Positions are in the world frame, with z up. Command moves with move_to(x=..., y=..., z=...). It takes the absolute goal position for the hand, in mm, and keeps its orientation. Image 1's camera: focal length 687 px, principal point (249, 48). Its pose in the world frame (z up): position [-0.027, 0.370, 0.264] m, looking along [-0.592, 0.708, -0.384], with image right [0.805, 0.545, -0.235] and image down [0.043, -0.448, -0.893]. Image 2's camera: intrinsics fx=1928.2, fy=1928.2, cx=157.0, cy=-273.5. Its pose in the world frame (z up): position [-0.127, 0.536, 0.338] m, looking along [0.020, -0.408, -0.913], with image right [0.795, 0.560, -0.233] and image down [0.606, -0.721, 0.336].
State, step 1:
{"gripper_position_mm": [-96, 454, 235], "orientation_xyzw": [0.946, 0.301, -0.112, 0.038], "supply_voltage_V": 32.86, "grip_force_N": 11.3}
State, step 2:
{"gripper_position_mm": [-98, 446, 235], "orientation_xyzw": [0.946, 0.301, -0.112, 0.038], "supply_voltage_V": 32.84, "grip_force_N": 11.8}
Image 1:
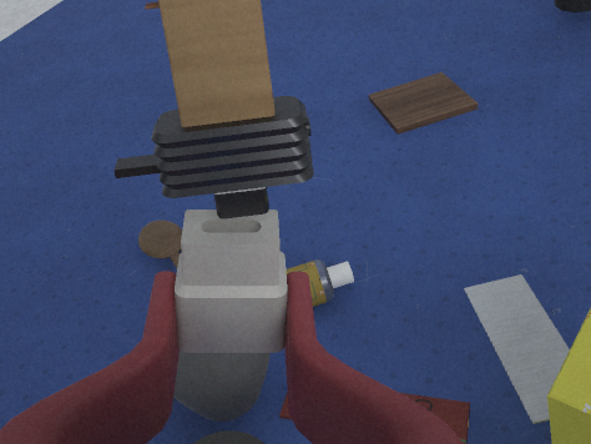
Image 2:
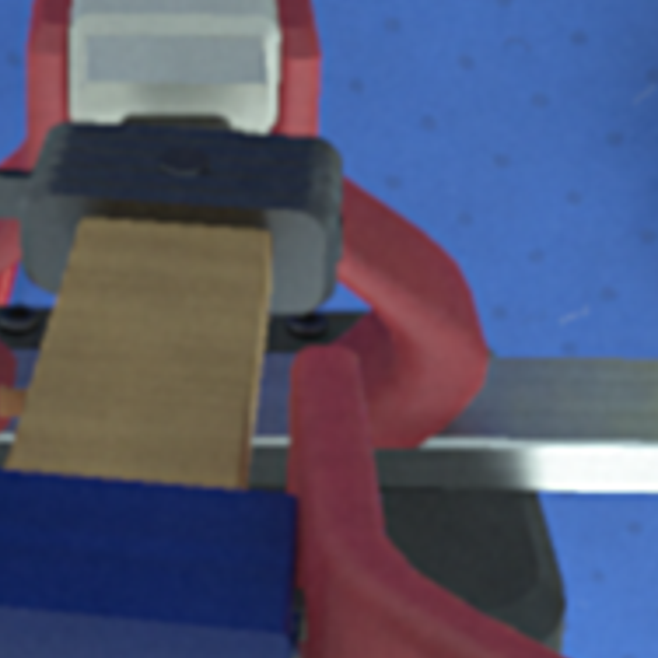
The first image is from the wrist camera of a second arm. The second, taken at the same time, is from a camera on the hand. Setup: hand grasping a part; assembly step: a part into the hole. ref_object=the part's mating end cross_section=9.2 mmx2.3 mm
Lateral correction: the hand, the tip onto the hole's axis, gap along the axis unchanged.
move_to(x=-99, y=444, z=236)
